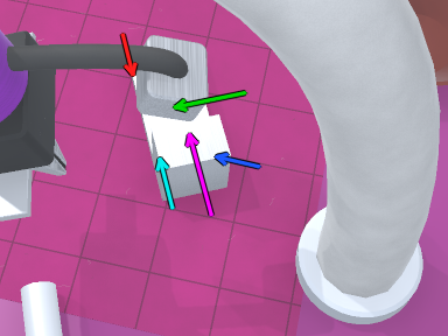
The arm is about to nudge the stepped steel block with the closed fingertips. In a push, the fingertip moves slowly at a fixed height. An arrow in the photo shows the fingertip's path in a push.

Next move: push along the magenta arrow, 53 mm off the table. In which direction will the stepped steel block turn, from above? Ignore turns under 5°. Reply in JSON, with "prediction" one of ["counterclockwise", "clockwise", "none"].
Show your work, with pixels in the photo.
The push goes from (211, 214) to (189, 135).
In the photo, it goes mostly up.
The center of mass is at (183, 139). Projected to the push's height, it's at (184, 119).
The push's line passes through the center of mass.
Pushing up, through the center of mass, slides it with almost no turn.
Answer: {"prediction": "none"}
